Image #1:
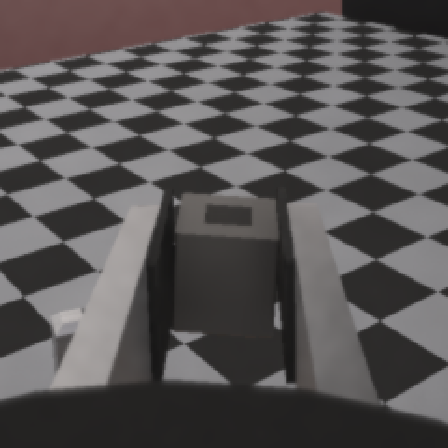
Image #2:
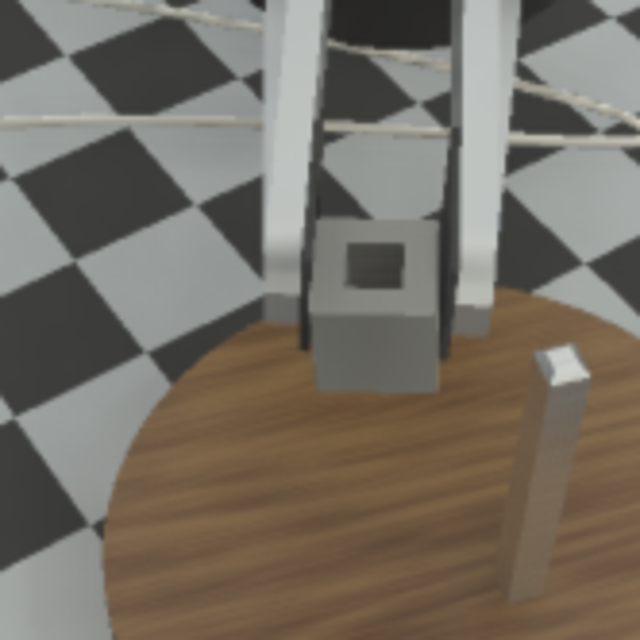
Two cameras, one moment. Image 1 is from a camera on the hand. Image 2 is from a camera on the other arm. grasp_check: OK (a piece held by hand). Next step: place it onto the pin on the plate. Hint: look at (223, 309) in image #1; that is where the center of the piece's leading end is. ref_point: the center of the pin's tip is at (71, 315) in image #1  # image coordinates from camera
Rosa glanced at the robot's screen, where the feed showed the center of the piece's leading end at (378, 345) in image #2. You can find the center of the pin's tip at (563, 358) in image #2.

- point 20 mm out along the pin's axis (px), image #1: (64, 204)
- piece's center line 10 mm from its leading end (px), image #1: (226, 253)
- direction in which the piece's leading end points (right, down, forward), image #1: [-0.06, 0.98, 0.17]
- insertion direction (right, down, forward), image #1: [0.02, 0.98, 0.21]
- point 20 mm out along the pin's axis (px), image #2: (582, 259)
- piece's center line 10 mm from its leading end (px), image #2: (376, 298)
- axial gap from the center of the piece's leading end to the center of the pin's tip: 0.9 mm
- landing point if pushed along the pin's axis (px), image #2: (378, 349)
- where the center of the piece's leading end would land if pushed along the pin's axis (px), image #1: (223, 314)

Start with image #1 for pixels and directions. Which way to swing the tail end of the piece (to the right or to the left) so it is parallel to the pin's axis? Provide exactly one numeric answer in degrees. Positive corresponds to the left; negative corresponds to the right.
+4

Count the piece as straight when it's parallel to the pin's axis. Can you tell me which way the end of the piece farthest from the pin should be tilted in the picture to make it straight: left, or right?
Left

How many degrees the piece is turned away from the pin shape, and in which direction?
21° clockwise

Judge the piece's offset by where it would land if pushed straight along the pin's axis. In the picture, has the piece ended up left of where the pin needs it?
No

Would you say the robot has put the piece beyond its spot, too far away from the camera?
No

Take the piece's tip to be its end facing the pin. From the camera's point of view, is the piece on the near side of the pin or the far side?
The near side.
